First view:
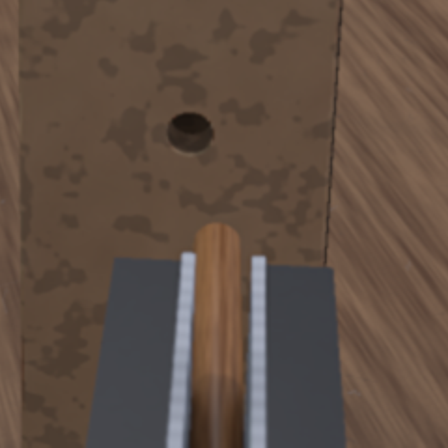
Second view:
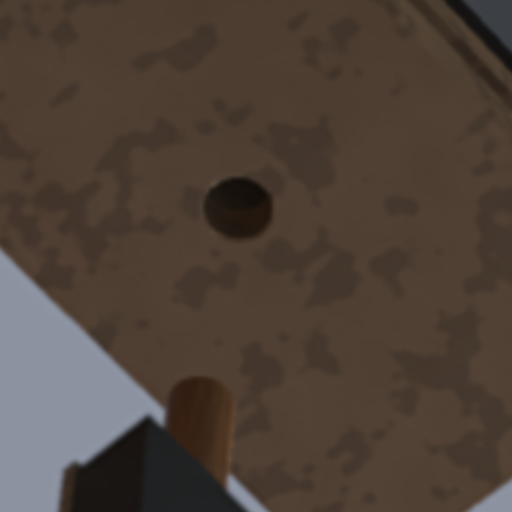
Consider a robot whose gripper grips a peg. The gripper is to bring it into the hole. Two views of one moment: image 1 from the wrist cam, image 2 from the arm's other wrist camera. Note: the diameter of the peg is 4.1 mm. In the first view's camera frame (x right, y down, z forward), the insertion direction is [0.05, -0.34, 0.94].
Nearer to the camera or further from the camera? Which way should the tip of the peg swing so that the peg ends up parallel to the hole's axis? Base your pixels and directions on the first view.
further
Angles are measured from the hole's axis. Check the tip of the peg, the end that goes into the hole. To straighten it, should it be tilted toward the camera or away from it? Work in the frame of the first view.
Away from it
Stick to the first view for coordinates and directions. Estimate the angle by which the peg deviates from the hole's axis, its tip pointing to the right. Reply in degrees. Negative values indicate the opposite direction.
-1
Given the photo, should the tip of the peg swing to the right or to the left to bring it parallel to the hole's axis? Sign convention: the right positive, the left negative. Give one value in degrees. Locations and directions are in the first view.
1
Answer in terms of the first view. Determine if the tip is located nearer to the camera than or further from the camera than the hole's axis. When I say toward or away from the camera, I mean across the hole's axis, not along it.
nearer
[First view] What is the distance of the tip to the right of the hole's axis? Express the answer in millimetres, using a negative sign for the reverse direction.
3.2
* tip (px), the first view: [216, 243]
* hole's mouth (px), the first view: [189, 134]
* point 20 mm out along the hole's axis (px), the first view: [181, 238]
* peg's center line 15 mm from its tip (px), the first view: [216, 346]
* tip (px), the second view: [200, 406]
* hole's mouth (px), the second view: [237, 209]
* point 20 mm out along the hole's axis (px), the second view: [235, 358]
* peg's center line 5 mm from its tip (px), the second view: [195, 451]
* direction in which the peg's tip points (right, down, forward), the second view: [0.09, -0.33, 0.94]
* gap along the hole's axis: 21.3 mm
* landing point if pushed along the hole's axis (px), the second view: [207, 243]
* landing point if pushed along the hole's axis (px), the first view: [222, 130]
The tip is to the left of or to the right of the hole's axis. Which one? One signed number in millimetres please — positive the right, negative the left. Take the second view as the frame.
-2.0
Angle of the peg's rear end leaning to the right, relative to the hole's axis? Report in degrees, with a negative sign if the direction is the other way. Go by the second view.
-2
